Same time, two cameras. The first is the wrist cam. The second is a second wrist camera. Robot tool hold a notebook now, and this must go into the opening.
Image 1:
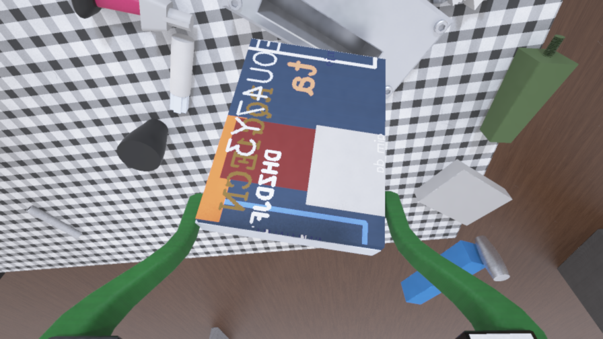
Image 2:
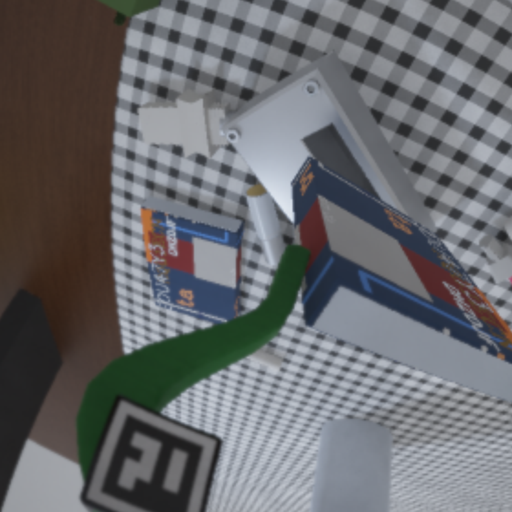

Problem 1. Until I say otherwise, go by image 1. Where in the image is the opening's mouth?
(322, 33)
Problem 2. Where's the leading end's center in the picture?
(317, 57)
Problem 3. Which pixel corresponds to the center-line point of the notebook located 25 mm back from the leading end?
(311, 93)
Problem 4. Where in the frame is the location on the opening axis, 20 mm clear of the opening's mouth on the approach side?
(325, 46)
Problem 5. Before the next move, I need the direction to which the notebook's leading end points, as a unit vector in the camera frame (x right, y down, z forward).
[0.14, -0.89, 0.44]
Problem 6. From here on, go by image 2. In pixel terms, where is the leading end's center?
(367, 208)
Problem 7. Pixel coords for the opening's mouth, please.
(358, 194)
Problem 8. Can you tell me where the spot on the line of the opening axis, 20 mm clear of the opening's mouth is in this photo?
(351, 220)
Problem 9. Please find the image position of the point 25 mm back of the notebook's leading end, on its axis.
(380, 233)
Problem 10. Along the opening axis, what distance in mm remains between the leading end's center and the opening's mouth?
16.2 mm
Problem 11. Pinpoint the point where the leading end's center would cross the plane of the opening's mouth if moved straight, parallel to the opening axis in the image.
(372, 188)
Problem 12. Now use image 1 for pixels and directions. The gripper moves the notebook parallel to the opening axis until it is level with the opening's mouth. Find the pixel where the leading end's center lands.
(315, 45)
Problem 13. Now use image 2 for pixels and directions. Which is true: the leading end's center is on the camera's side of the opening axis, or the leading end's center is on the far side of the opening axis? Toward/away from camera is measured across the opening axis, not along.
Camera's side
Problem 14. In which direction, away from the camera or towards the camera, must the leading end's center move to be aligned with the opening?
Away
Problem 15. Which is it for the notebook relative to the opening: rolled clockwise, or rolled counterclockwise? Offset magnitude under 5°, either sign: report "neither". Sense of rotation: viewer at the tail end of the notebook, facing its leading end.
Counterclockwise
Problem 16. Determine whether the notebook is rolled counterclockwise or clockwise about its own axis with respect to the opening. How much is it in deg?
24° counterclockwise
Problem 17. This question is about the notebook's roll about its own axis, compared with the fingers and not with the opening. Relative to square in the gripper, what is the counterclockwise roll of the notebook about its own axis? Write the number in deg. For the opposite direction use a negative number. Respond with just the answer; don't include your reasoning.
-4
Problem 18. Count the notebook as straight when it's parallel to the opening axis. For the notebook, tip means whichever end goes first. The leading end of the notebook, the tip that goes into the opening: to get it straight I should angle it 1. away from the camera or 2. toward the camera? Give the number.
2
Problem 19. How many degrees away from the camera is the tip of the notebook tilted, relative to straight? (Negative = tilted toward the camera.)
17°
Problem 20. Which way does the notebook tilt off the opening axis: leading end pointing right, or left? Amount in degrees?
15° left
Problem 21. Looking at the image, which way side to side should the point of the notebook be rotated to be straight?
Right
